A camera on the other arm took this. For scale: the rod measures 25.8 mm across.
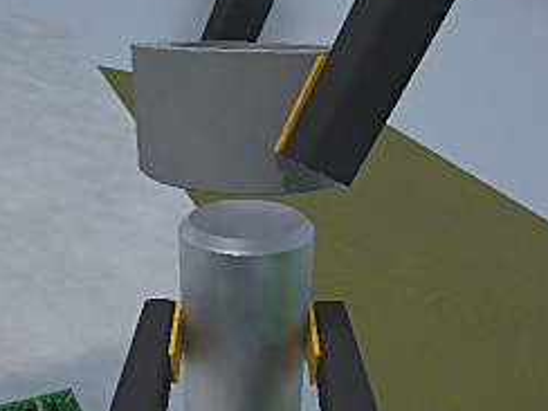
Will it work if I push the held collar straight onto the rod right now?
Yes. It's lined up and straight, so guide it straight on.
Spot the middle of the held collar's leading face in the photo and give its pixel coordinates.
(247, 163)
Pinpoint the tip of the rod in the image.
(246, 217)
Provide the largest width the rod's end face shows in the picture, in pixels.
116
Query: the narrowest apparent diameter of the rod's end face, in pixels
40
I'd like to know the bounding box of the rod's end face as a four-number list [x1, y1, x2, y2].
[188, 199, 304, 239]
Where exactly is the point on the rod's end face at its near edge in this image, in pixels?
(246, 239)
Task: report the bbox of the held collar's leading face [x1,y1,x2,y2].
[139, 141, 356, 196]
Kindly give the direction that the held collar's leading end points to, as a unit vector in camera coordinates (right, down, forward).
[-0.02, 0.91, 0.40]
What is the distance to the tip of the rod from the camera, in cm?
9.7 cm
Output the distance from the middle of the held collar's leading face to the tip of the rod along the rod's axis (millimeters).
10.3
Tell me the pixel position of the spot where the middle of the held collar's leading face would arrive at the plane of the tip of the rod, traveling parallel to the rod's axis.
(246, 217)
